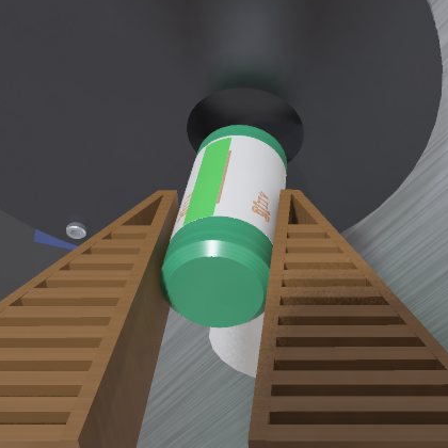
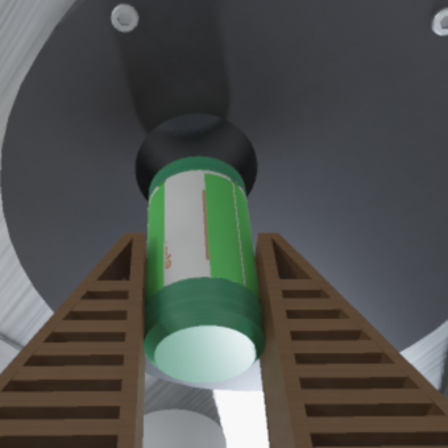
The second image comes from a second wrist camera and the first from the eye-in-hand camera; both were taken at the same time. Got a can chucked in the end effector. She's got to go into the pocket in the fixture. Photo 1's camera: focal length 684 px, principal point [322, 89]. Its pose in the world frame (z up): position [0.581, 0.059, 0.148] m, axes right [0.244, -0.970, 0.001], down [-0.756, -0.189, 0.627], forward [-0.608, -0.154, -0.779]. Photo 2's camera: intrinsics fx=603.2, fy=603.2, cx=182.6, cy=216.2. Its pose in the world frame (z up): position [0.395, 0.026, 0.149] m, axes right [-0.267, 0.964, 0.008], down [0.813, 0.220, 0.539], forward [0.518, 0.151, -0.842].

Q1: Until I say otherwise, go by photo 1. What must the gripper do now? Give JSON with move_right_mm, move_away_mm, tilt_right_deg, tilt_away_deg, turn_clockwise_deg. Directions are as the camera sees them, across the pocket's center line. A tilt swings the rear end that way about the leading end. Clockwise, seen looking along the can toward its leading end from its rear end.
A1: {"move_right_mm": -0.1, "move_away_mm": -0.2, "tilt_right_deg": 2, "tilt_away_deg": 11, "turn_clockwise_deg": 0}
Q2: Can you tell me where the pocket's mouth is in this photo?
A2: [245, 133]
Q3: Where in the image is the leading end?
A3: [242, 159]
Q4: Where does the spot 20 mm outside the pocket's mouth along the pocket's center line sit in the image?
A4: [238, 191]
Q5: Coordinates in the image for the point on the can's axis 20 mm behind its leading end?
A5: [232, 209]
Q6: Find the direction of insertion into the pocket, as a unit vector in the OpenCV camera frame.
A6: [0.00, -0.63, 0.78]
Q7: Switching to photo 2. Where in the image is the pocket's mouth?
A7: [196, 170]
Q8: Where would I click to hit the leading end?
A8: [196, 188]
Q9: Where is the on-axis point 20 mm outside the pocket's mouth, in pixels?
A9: [198, 214]
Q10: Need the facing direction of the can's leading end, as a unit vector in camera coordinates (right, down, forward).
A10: [-0.02, -0.69, 0.72]
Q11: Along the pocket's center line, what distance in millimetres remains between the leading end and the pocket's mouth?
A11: 9 mm
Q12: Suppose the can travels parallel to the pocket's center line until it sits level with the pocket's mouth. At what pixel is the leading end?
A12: [195, 169]
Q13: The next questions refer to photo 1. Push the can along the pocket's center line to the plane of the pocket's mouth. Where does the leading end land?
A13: [246, 134]
